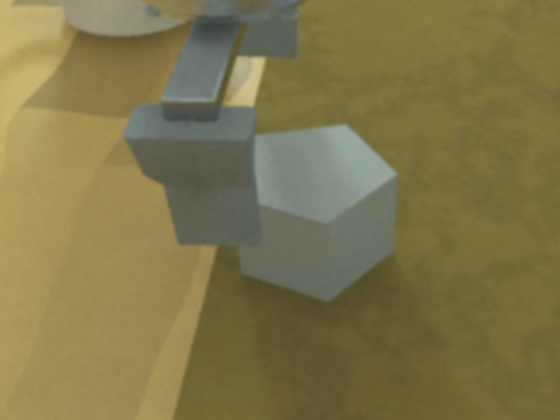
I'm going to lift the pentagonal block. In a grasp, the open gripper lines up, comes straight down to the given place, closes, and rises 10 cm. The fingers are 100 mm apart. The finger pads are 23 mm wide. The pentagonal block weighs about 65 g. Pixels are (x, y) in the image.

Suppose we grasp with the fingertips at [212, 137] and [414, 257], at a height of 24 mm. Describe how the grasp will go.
It's held firmly, and lifts cleanly.
